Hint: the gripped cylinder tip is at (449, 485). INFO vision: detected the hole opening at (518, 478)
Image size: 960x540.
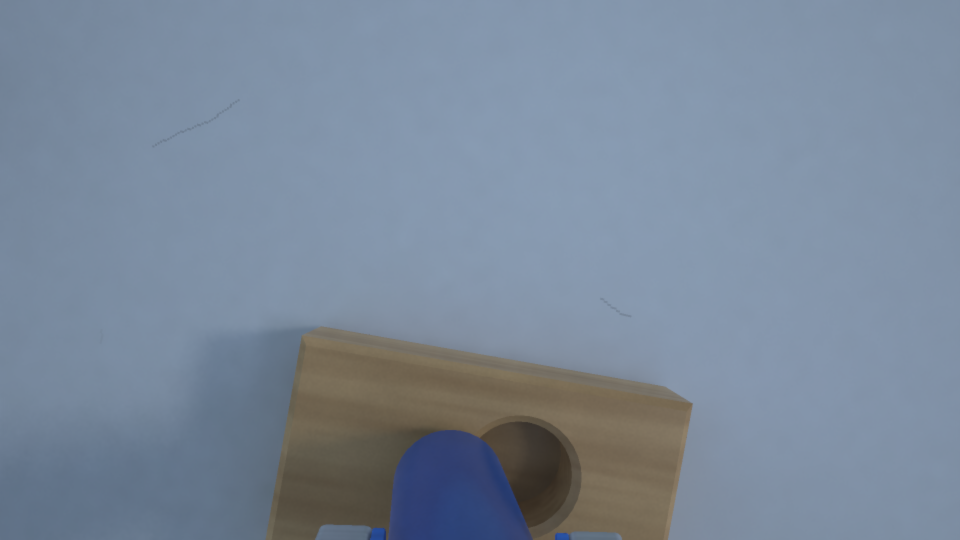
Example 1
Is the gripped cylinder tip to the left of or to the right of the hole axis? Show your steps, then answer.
Tip at (449, 485), hole at (518, 478)
Gap along the axis ≈ 3.6 mm
Pushed straight in, it lands at (449, 479)
Its miss has a component of 69.3 px left
Scale that way ≈ 4.11 px/mm
Offset = 69.3 / 4.11 = 16.9 mm
Answer: left
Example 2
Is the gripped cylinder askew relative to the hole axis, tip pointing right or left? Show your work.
Tip at (449, 485)
20 mm back along its center line: (454, 519)
If it were straight, that would be at (447, 519)
The difference has a component of 7.2 px right
At about 4.87 px/mm, that's 7.2 / 4.87 = 1.5 mm
Its tail end leans asin(1.5 / 20) = 4° that way, so its tip points left
Answer: left
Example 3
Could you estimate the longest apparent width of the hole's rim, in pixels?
110
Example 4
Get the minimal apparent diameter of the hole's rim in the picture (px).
108
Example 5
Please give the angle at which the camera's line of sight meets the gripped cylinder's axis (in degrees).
20
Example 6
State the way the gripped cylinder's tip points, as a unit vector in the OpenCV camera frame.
[-0.10, -0.01, 0.99]
